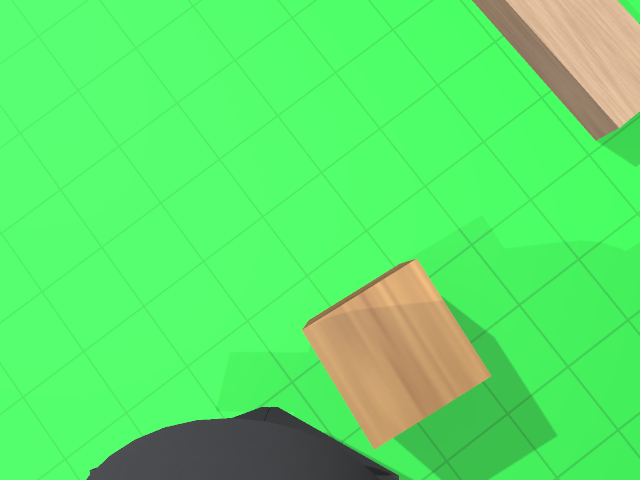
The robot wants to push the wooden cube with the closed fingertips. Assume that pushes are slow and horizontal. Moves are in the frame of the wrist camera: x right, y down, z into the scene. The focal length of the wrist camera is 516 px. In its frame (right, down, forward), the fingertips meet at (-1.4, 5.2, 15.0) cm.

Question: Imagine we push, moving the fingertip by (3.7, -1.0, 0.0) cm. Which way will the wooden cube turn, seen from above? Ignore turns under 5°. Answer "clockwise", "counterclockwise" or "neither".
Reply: counterclockwise
